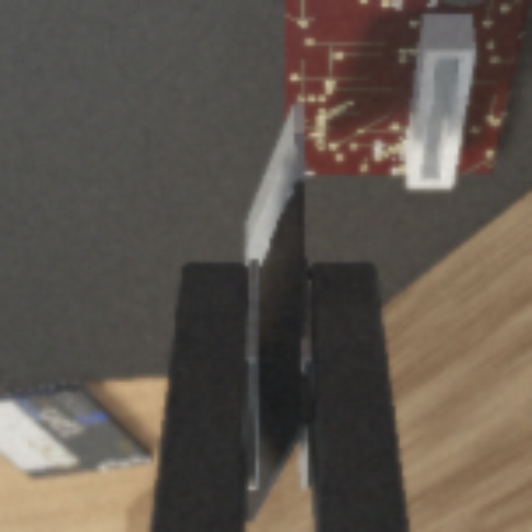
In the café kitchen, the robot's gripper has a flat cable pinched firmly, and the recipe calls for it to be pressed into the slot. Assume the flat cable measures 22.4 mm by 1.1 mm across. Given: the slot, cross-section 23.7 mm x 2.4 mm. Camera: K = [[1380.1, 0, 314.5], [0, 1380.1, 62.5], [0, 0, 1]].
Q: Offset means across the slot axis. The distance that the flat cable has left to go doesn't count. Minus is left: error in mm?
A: -19.0 mm
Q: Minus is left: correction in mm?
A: 19.0 mm
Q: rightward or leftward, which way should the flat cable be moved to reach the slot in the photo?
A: rightward
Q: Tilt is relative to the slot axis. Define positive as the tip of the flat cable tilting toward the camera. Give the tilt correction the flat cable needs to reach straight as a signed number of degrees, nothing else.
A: 3
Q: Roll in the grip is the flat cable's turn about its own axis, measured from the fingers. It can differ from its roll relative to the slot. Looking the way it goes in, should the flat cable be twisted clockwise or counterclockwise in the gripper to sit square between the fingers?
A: It should be twisted counterclockwise in the gripper.
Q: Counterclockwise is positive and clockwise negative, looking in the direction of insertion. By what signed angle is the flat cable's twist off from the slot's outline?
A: -14°
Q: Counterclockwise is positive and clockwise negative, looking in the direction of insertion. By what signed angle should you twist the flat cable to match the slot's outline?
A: +14°
